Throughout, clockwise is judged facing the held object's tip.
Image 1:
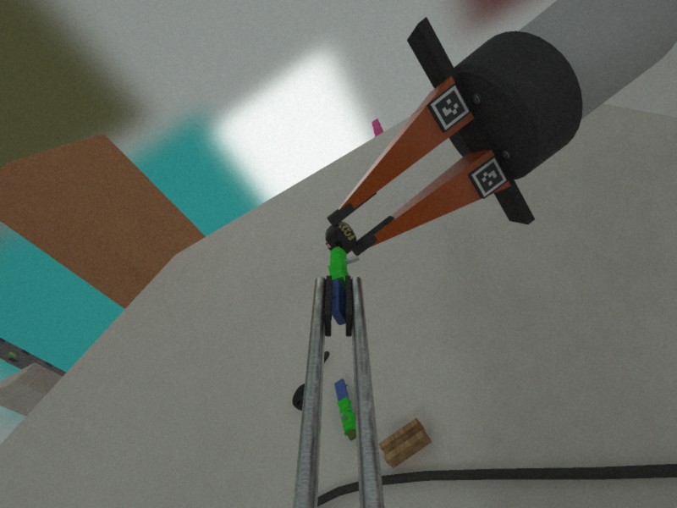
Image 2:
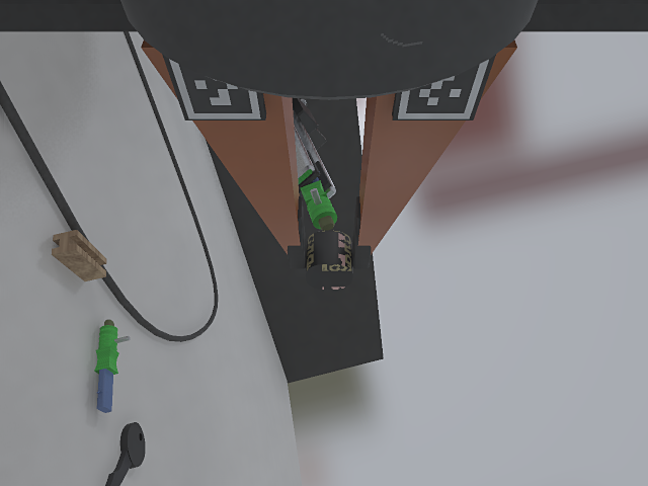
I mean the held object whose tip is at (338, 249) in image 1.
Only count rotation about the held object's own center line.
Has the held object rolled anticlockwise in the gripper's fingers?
no
